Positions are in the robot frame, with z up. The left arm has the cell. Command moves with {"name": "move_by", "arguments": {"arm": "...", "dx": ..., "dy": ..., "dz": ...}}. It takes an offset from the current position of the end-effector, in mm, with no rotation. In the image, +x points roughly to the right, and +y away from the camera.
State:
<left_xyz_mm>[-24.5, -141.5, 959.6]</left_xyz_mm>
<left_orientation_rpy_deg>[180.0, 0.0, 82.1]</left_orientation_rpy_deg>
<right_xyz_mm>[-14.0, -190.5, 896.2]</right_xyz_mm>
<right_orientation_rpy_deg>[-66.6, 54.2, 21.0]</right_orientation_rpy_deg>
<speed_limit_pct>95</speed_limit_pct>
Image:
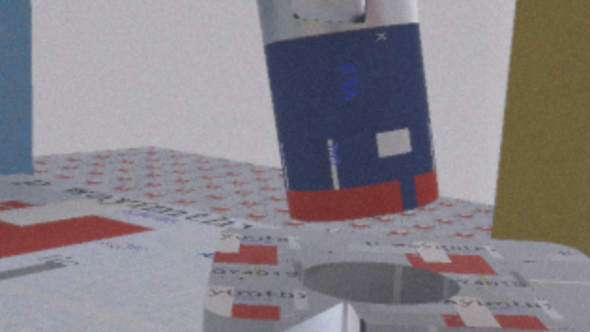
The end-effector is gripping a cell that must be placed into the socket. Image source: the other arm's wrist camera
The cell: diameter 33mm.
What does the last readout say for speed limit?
95%

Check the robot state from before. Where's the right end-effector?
[-14.0, -190.5, 896.2]
